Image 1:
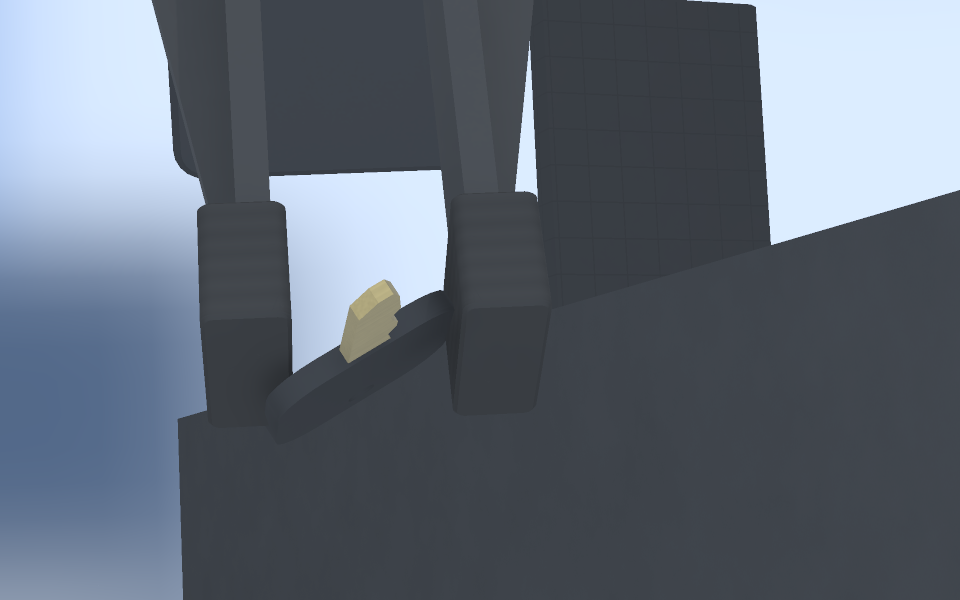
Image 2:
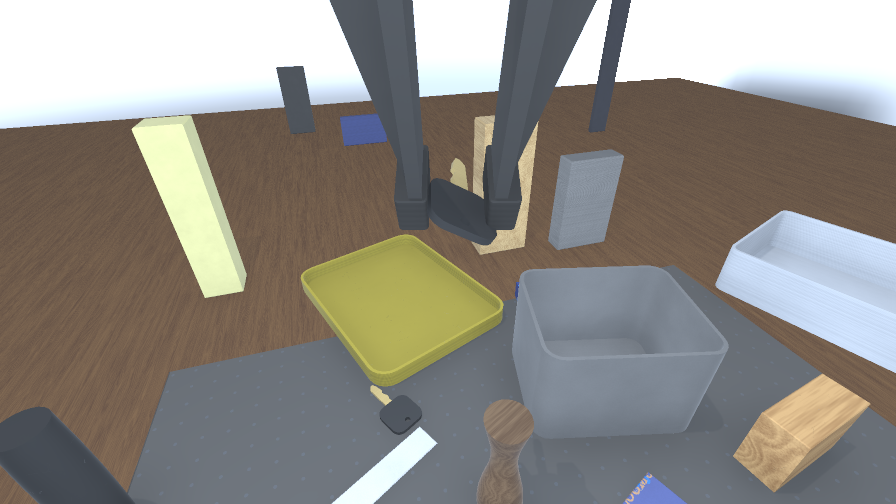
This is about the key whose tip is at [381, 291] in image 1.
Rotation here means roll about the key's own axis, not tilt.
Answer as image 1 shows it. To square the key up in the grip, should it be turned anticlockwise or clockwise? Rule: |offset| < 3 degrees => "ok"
clockwise
